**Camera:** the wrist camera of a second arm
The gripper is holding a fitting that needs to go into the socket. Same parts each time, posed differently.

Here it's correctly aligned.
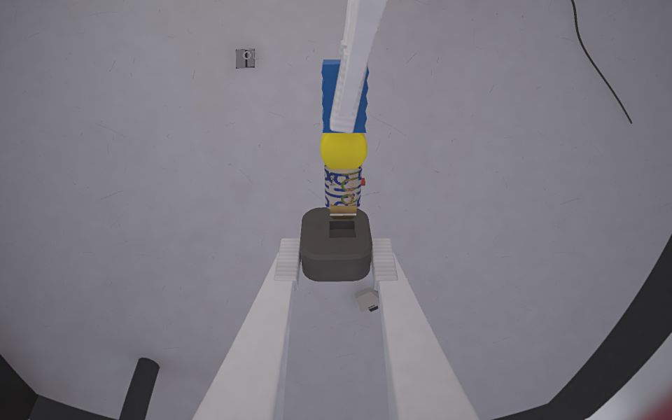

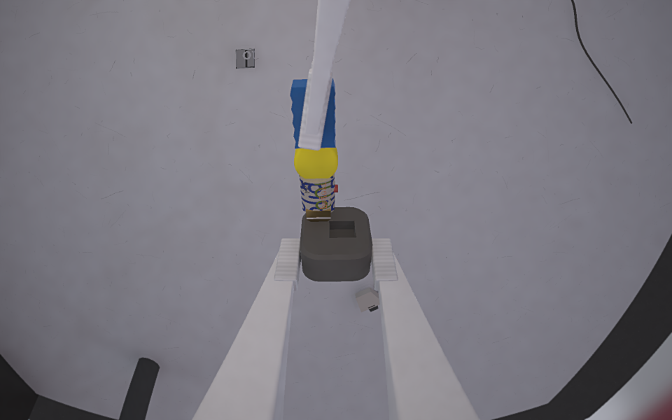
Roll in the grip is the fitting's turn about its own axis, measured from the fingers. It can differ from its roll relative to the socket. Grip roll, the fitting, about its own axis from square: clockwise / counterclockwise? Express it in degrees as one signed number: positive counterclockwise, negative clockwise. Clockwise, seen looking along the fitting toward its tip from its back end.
-0.1

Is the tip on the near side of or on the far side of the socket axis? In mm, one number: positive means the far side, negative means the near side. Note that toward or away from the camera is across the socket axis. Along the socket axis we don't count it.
8

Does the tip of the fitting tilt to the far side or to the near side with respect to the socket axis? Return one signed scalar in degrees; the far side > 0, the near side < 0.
5.6
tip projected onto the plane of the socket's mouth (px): (319, 217)

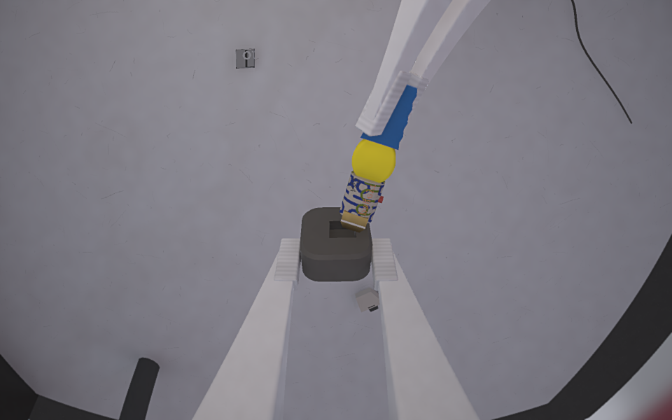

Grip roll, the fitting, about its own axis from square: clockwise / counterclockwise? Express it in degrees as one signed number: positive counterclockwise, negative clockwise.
24.8

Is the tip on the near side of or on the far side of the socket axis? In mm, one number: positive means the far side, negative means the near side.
0

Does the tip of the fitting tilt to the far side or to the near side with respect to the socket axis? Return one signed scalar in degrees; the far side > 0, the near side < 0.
-11.4
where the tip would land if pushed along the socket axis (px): (352, 229)

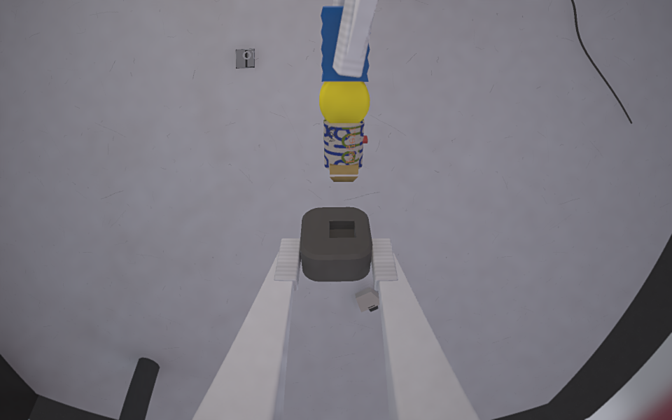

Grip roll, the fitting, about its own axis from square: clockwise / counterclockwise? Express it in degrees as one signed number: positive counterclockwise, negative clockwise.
-9.6

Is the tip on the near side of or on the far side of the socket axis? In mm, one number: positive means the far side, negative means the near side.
0

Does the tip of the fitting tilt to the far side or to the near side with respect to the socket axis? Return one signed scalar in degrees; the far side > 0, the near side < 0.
-0.3
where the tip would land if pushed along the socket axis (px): (342, 228)

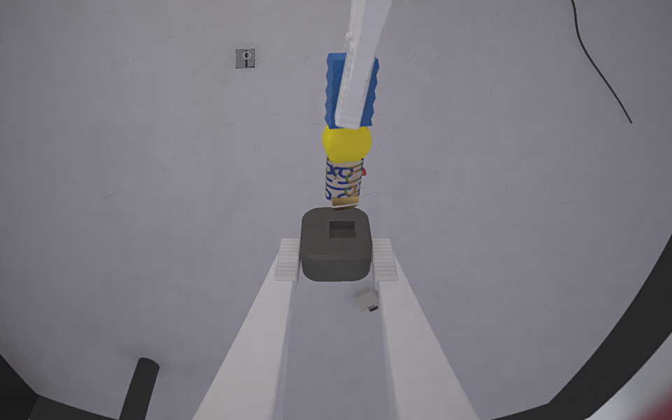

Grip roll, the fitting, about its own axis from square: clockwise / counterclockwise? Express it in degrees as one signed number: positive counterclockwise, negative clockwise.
13.1

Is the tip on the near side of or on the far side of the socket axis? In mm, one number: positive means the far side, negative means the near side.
3

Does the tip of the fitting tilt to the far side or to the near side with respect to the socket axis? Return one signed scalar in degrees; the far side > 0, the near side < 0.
5.9
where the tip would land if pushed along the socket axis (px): (341, 224)

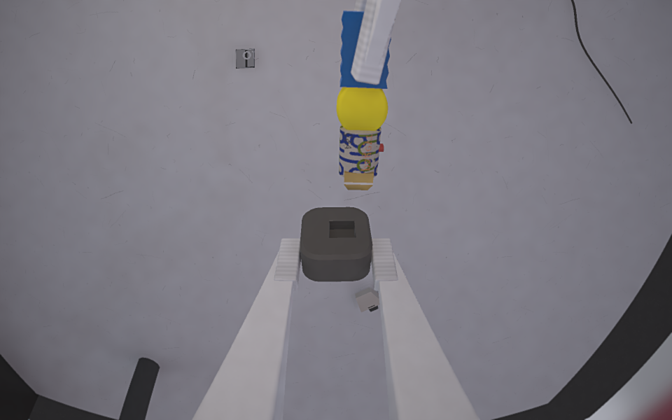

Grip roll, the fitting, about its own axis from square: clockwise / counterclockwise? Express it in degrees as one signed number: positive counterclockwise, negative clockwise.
-7.2

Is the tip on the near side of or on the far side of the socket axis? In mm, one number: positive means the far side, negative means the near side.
-3

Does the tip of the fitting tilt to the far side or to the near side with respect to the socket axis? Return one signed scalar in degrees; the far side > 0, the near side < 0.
-1.9
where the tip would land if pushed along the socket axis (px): (354, 233)
